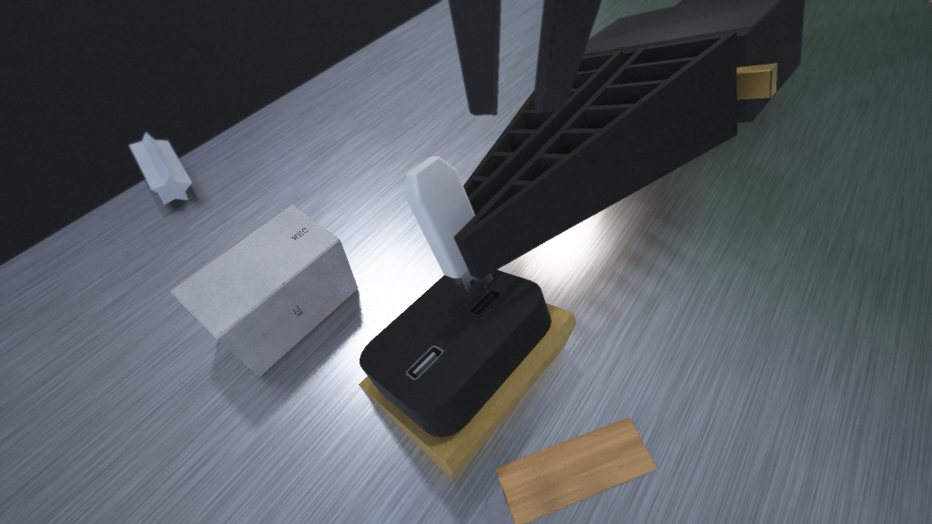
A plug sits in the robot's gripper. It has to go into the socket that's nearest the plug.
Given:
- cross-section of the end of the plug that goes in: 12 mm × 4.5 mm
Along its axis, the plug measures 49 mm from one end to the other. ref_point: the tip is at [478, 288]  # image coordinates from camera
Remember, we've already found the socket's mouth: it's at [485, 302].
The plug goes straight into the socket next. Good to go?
Yes. It's lined up and straight, so slide it straight in.

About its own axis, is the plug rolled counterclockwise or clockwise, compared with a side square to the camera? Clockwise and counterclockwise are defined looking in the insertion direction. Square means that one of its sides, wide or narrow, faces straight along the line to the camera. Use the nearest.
counterclockwise

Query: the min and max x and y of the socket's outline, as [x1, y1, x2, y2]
[469, 289, 501, 315]

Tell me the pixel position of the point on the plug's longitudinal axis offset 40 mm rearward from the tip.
[434, 191]

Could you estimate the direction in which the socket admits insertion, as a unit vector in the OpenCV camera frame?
[0.35, 0.77, 0.54]

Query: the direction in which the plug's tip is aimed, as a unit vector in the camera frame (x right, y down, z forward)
[0.35, 0.77, 0.54]

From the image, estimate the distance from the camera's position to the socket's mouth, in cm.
15.6 cm

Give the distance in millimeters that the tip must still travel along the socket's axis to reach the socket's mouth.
7 mm

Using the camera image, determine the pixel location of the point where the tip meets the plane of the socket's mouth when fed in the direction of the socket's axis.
[485, 302]

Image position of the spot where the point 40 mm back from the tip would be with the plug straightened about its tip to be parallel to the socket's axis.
[434, 191]

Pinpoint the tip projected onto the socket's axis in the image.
[478, 287]
